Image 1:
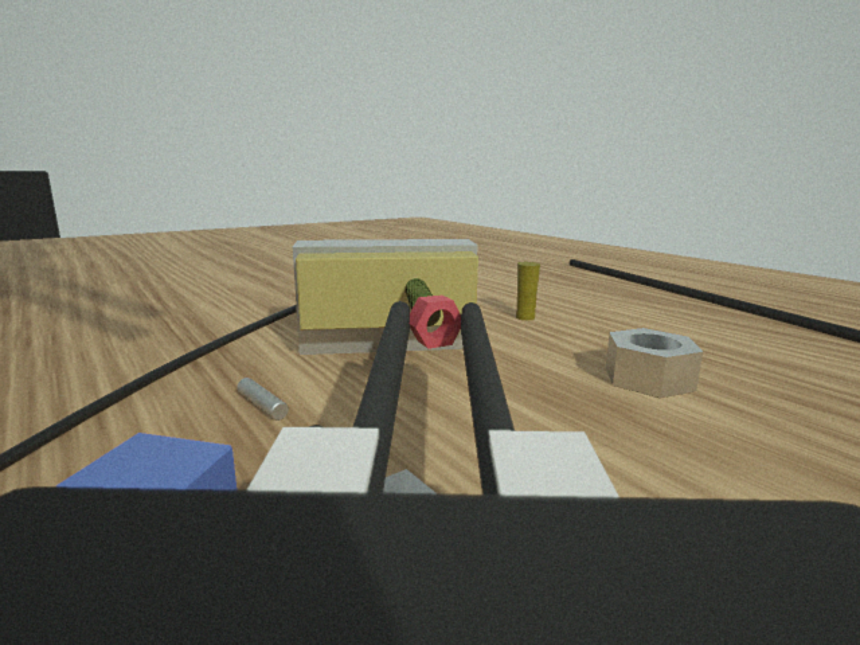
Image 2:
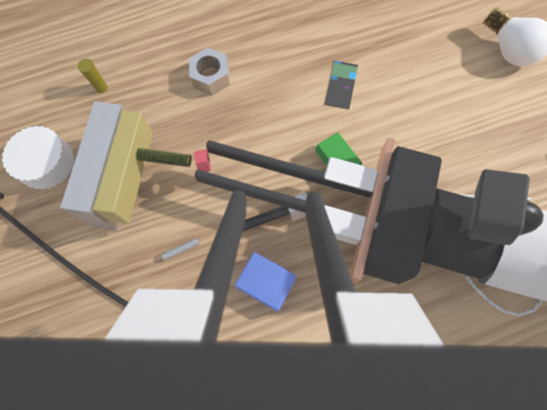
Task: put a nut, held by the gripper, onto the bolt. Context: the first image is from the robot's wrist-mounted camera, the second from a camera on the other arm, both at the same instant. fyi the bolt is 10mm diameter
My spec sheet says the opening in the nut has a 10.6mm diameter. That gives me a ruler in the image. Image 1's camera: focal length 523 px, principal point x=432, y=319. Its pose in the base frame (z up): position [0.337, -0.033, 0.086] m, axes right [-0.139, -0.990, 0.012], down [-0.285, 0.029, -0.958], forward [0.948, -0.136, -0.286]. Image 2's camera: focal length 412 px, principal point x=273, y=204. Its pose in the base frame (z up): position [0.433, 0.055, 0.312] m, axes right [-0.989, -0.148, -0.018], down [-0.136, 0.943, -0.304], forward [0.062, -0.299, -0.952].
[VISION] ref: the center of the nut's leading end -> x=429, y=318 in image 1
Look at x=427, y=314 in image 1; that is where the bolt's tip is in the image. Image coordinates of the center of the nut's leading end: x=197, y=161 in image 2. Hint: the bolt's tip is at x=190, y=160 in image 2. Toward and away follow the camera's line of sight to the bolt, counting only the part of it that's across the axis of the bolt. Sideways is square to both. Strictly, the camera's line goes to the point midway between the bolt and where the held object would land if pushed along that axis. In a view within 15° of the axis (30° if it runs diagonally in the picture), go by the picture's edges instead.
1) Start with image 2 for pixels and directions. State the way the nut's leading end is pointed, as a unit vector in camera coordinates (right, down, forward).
[-0.99, 0.17, -0.02]
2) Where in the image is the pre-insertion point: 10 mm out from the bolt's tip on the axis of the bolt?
x=203, y=162
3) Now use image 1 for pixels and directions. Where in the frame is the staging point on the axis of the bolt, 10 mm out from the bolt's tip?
x=431, y=322
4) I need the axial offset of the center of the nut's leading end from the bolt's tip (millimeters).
5.3 mm
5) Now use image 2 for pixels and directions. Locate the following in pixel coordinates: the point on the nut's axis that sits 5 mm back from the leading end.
x=203, y=160
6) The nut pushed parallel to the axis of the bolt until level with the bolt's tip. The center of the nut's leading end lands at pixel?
x=190, y=161
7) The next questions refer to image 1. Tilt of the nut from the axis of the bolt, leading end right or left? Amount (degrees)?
left, 17 degrees
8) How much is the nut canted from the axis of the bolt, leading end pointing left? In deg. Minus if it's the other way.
17
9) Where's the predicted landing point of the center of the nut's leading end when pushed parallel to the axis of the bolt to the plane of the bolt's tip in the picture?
x=427, y=314
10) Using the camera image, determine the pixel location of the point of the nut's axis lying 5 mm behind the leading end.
x=436, y=321
